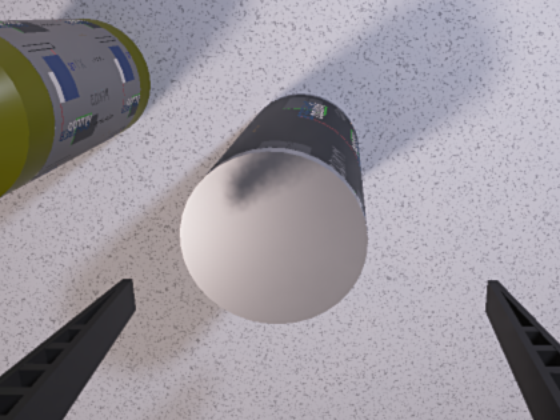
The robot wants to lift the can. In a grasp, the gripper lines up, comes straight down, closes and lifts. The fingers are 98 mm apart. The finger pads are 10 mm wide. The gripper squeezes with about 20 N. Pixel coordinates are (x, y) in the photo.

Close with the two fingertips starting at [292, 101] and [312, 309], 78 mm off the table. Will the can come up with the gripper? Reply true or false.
true
